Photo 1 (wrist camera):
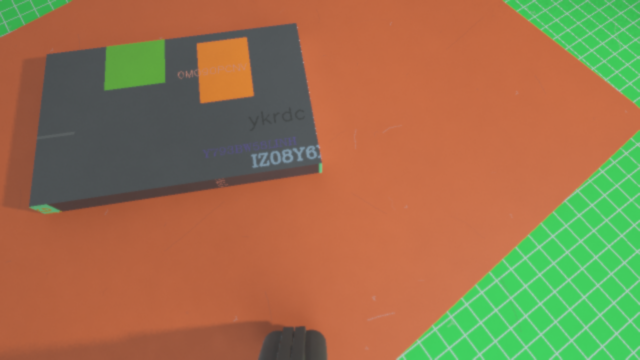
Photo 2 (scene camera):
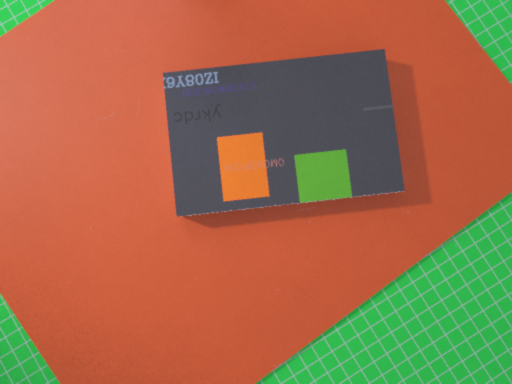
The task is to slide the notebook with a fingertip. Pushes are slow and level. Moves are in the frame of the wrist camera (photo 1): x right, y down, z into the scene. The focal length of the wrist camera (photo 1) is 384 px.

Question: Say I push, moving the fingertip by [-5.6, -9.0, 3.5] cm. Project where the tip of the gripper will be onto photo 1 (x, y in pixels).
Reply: [191, 141]

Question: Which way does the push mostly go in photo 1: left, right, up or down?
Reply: up

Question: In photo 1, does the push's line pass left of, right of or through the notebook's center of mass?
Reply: Through it

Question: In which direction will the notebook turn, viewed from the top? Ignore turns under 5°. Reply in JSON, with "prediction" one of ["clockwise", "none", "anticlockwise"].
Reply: {"prediction": "none"}
